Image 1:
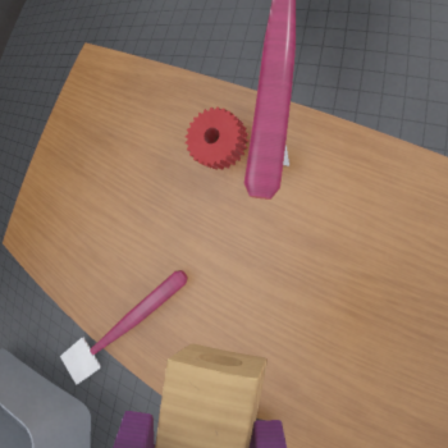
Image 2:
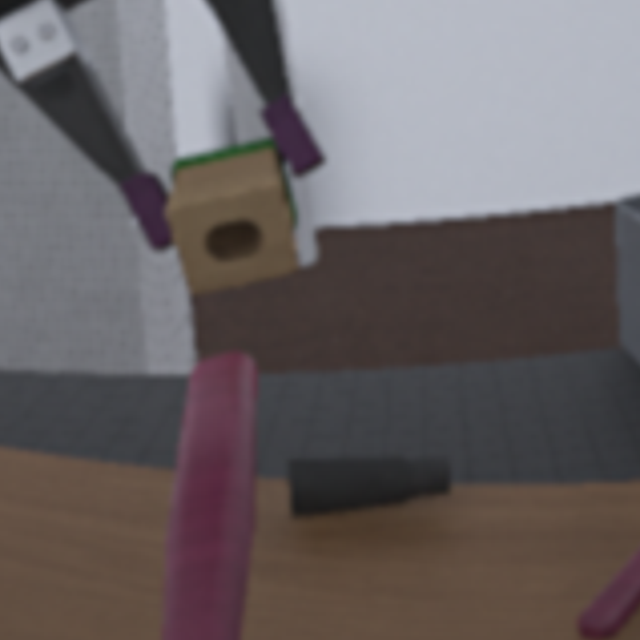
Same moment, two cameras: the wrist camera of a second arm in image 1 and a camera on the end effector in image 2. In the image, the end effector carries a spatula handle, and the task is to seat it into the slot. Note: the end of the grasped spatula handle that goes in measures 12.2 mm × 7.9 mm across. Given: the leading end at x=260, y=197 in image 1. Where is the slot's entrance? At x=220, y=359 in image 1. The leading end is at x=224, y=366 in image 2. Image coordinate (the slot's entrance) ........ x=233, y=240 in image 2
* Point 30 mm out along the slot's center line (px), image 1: x=235, y=265
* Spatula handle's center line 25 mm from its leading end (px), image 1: x=270, y=125
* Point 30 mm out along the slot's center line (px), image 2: x=232, y=283
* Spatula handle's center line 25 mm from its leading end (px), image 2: x=219, y=426
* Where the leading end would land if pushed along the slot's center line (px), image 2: x=227, y=275
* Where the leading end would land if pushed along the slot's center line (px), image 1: x=237, y=355

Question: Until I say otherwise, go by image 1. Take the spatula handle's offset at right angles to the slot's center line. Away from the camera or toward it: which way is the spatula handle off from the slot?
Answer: away

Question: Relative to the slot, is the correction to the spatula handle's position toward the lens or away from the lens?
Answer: Toward the lens

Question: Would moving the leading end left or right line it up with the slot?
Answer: Left

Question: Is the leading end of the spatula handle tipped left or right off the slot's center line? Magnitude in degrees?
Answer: 1 degree left

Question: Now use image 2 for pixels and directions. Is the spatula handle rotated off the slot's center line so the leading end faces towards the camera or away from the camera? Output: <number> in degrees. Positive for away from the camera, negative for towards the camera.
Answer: -1

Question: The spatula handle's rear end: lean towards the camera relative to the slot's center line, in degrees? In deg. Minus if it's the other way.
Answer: -1

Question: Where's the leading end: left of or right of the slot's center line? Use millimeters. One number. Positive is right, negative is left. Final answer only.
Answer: -1

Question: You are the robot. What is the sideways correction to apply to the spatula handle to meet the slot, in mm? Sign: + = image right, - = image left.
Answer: +1 mm

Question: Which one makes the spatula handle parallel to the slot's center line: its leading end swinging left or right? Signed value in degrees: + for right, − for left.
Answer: -1

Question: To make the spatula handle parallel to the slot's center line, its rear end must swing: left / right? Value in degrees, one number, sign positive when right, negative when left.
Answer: +1
